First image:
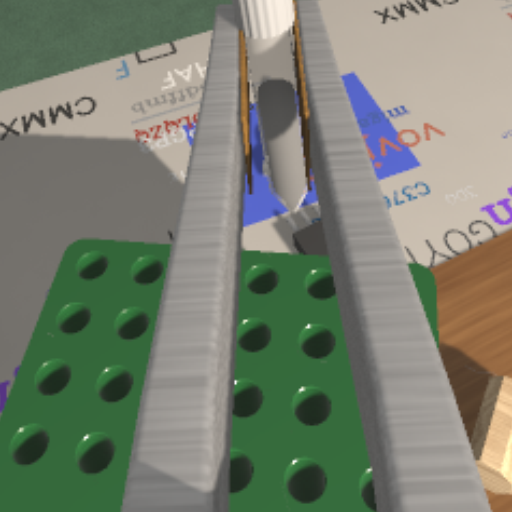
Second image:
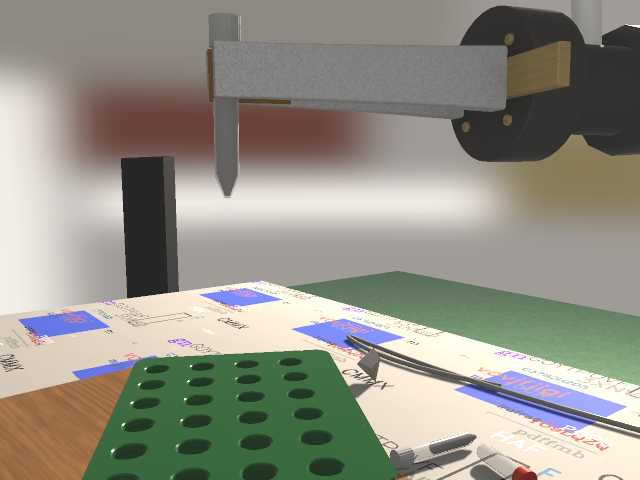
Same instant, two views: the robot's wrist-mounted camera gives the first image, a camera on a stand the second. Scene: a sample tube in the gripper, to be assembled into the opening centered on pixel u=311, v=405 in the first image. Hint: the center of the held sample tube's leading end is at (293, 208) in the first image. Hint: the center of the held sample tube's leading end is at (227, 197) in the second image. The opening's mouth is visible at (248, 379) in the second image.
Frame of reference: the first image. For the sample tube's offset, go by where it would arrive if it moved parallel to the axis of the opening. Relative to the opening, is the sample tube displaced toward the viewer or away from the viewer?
Away from the viewer
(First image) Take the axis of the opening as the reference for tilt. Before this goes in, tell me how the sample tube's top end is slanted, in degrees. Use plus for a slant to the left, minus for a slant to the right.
+2°
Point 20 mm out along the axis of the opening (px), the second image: (247, 335)
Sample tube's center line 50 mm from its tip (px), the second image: (225, 74)
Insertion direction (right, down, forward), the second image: [0.00, 0.99, 0.13]
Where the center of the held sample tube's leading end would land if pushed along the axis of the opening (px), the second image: (231, 381)
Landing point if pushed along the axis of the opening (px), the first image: (309, 381)
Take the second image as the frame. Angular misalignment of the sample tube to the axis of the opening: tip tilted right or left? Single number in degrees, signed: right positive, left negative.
0
